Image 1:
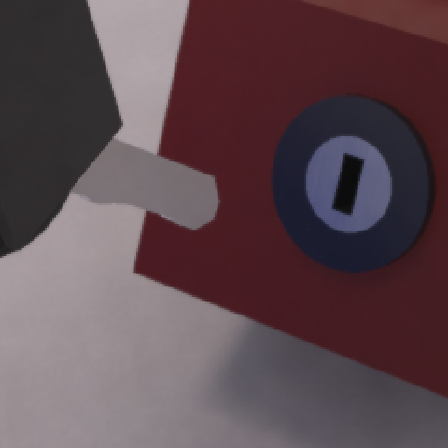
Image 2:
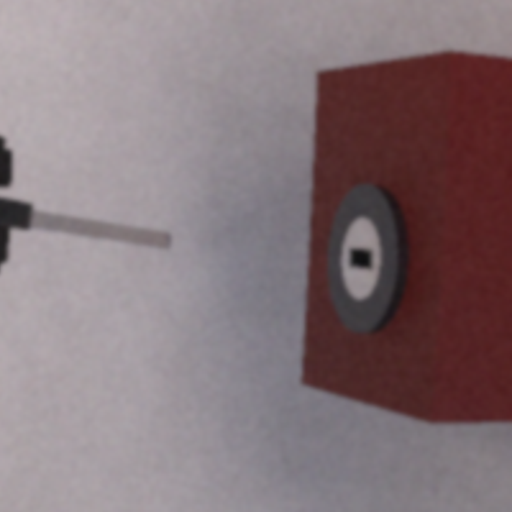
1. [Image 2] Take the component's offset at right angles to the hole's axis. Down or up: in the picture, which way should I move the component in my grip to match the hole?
down

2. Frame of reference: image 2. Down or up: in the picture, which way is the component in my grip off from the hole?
up

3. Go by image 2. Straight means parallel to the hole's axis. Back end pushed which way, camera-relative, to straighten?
Away from the camera.

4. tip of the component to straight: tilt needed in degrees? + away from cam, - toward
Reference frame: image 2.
-17°

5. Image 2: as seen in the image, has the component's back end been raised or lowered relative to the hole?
it's been raised.

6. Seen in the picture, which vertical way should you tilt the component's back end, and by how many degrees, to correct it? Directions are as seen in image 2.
Down, 5°
